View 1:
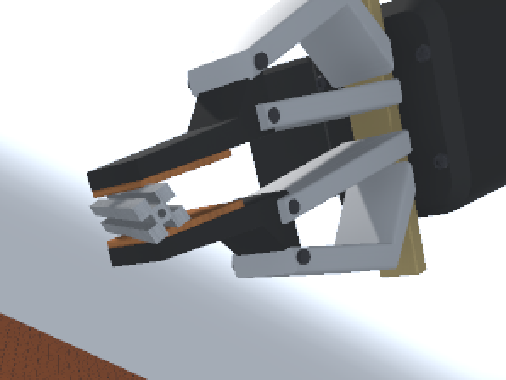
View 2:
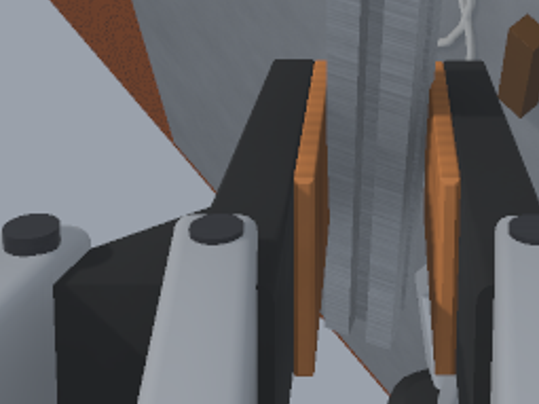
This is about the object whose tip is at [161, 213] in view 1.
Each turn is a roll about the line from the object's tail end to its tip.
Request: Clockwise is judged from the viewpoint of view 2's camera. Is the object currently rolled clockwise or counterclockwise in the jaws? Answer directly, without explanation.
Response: Clockwise

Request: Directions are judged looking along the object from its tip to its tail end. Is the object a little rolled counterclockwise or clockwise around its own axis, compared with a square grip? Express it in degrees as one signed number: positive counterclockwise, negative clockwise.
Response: 19
